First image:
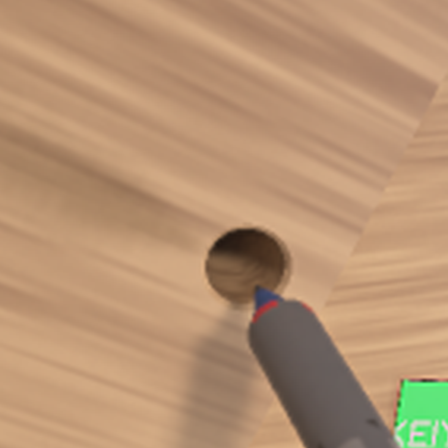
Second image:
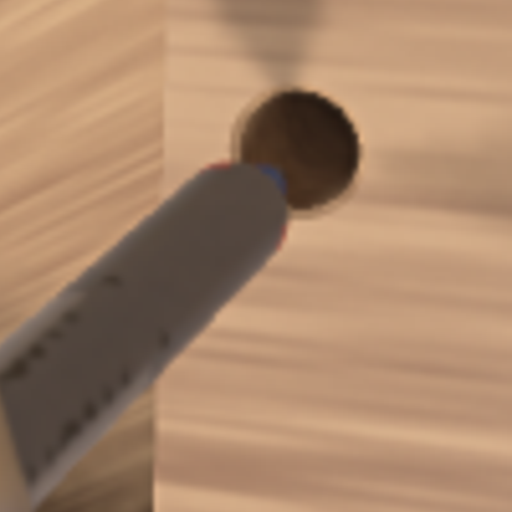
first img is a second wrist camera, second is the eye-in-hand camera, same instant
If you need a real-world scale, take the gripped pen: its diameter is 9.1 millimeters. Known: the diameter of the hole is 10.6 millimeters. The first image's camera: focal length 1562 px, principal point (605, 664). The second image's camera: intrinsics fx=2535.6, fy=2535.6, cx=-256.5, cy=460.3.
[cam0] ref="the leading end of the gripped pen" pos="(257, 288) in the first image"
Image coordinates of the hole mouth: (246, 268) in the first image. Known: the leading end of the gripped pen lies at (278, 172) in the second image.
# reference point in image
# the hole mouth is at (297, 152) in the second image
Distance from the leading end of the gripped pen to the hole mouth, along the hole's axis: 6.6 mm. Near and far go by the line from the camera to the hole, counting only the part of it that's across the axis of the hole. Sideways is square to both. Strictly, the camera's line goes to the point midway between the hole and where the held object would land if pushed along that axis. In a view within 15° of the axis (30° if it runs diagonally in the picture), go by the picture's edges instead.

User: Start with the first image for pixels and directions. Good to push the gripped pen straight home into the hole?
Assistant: Yes. It's lined up and straight, so guide it straight in.
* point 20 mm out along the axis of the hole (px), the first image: (284, 332)
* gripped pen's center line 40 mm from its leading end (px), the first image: (343, 433)
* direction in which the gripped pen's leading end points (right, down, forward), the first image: [-0.40, -0.58, 0.71]
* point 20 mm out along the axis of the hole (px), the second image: (232, 214)
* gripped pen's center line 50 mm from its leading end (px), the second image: (82, 360)
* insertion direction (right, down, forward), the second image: [0.44, -0.35, 0.83]
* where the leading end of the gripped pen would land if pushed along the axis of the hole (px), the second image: (299, 152)
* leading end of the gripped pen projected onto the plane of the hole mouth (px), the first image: (245, 268)
